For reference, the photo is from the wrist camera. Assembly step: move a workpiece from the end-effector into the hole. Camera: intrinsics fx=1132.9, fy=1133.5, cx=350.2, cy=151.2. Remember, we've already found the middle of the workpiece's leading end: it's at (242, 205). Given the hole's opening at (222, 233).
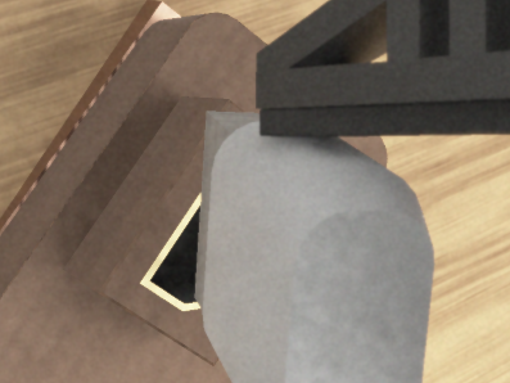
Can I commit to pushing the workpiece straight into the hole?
Not yet. Swing the workpiece's back end 11 degrees up in the image and 5 degrees away from the camera, pivoting on its leading end. Turn it 34 degrees clockwise, as seen from its back end. Shift the workpiece 4.2 mm down in the image and 11.1 mm away from the camera. Then slide it straight in.
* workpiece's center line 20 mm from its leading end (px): (287, 256)
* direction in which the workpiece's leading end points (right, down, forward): [-0.31, -0.21, 0.93]
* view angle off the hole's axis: 22 degrees
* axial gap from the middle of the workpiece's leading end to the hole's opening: 30.8 mm
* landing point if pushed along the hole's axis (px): (160, 182)
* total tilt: 12 degrees
